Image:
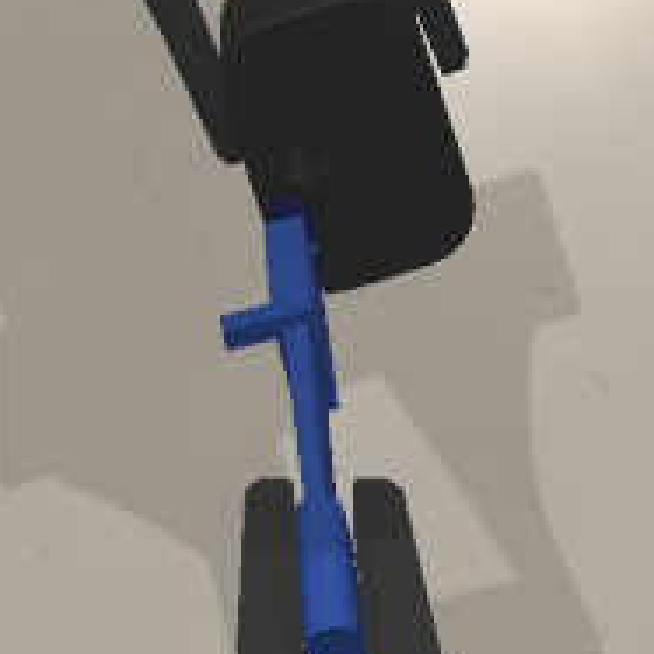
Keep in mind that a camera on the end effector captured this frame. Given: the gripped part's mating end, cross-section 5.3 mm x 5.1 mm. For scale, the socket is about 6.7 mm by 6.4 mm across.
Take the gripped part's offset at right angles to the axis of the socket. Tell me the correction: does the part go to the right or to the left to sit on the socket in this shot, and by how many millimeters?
To the right, 2.9 millimeters

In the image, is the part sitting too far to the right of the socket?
No

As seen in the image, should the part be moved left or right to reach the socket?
Right

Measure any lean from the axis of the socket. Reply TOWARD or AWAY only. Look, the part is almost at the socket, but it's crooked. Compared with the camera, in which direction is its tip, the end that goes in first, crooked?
TOWARD

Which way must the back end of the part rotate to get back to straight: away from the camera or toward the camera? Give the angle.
Toward the camera, 4°

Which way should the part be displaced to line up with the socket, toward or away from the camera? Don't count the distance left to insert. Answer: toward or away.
toward

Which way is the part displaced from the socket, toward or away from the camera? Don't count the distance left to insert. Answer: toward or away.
away

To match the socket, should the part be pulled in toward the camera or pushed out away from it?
Pulled in
